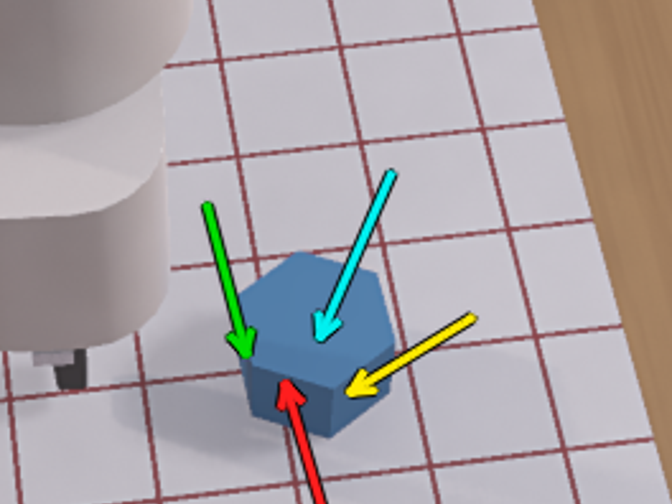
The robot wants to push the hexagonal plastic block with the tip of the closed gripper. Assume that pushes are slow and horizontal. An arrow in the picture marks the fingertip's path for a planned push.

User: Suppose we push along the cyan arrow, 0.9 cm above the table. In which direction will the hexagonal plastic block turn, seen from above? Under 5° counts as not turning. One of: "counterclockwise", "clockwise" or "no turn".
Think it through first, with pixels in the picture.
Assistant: The push goes from (391, 173) to (319, 337).
In the picture, it goes mostly down.
The center of mass is at (313, 344). Projected to the push's height, it's at (313, 353).
The push's line passes through the center of mass.
Pushing down, through the center of mass, slides it with almost no turn.
Answer: no turn
